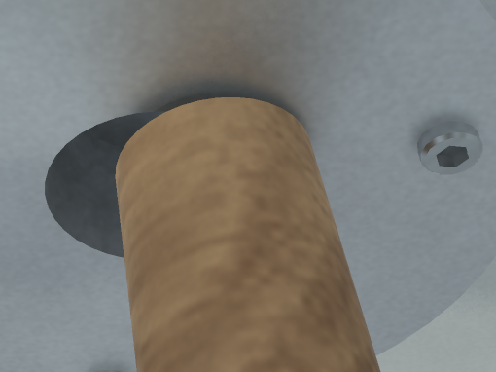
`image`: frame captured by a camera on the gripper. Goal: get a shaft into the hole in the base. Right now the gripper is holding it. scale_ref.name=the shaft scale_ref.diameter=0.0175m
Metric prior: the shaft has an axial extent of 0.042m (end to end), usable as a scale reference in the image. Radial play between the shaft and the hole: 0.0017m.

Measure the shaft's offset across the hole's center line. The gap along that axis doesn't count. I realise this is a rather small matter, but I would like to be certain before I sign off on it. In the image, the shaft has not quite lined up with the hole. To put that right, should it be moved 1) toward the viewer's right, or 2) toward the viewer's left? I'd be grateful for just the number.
2

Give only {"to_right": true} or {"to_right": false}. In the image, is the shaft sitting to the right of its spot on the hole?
{"to_right": true}

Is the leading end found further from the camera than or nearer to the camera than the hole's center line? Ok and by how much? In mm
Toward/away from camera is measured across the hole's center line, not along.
Nearer, 4.0 mm

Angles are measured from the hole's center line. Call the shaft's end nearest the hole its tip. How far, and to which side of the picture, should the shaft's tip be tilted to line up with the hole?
5° to the right

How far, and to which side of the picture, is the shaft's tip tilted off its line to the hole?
5° to the left

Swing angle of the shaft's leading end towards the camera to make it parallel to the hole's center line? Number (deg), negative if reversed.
-1

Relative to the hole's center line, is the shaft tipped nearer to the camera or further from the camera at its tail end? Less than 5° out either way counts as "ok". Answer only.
ok
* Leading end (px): (214, 166)
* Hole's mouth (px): (159, 191)
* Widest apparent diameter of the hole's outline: 227 px
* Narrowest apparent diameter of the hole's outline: 148 px
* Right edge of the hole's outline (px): (272, 184)
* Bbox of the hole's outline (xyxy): [44, 111, 272, 260]
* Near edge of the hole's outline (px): (152, 111)
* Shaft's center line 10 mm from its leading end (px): (233, 262)

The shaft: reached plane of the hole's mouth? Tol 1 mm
Yes
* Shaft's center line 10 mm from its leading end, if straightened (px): (222, 261)
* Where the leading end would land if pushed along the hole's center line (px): (213, 158)
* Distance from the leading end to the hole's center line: 6.5 mm
